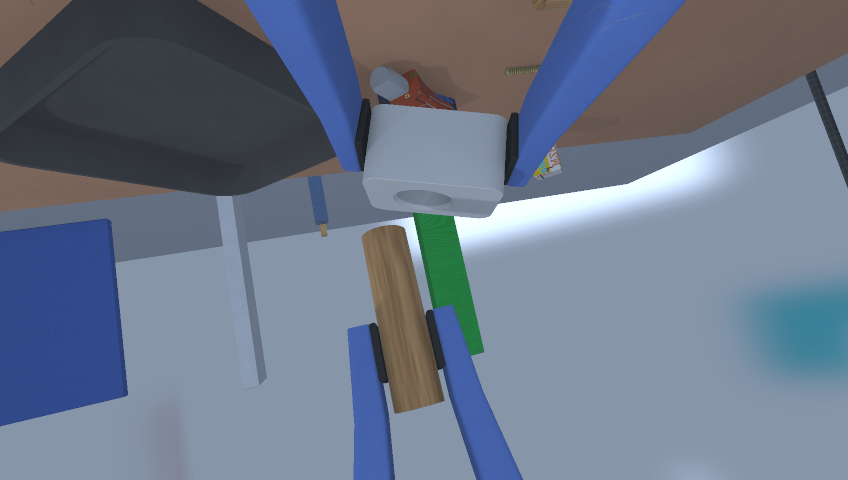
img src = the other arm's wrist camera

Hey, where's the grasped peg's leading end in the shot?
[383, 234]
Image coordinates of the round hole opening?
[423, 200]
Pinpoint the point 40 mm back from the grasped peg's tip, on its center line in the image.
[411, 369]
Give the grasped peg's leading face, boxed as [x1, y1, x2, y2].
[361, 225, 405, 243]
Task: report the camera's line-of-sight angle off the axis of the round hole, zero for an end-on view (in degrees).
72.0 deg
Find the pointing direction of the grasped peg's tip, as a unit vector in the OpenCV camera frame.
[-0.23, -0.91, 0.34]
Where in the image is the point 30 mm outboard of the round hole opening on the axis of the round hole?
[414, 297]
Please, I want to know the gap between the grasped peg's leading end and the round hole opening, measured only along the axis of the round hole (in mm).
12 mm
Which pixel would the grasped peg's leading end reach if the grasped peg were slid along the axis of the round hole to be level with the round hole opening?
[387, 197]
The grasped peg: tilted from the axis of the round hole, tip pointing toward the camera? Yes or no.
no
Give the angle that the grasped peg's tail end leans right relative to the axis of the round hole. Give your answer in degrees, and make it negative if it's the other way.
17.6
